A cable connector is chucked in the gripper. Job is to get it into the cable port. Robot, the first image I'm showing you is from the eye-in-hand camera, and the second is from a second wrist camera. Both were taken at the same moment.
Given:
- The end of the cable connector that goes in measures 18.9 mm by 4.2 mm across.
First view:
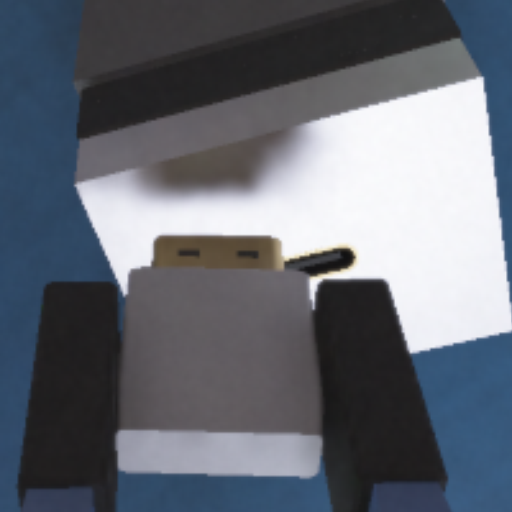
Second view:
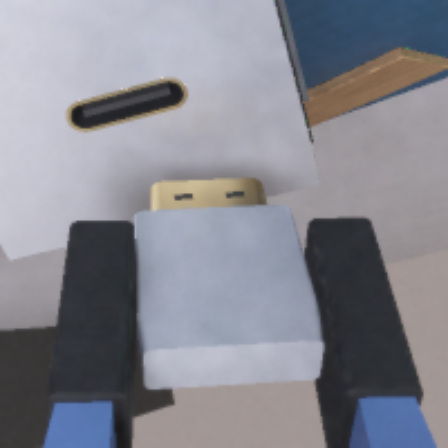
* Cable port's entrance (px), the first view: (294, 269)
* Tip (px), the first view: (217, 244)
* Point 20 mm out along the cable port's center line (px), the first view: (312, 360)
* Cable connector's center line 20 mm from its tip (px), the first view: (218, 344)
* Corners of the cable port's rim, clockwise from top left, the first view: (232, 272), (351, 243), (357, 266), (240, 294)
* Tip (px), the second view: (206, 189)
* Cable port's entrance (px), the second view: (126, 105)
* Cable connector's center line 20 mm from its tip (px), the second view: (219, 272)
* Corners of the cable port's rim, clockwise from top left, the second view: (66, 108), (177, 78), (186, 102), (76, 131)
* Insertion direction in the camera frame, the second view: [-0.02, -0.59, 0.81]
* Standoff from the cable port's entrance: 7.8 mm
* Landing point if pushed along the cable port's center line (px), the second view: (204, 160)
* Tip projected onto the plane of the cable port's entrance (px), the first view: (214, 212)
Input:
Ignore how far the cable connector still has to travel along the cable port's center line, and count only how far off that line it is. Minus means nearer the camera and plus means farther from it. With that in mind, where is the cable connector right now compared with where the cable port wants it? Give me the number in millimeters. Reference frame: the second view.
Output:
+11.5 mm
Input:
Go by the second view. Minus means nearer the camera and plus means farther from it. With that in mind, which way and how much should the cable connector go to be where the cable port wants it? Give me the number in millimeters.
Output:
-11.5 mm
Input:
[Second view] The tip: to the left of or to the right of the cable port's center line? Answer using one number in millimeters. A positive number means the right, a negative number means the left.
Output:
13.2
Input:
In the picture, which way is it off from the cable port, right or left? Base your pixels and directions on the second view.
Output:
right
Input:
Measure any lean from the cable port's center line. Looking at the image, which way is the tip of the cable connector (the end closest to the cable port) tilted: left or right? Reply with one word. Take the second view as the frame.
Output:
left
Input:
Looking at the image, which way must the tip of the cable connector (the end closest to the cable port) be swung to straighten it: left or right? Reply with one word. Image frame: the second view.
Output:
right
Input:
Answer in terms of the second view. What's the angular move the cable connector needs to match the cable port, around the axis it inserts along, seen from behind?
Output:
17 degrees counterclockwise
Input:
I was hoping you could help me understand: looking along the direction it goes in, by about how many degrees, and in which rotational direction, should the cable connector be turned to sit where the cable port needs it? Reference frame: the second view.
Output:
17° counterclockwise
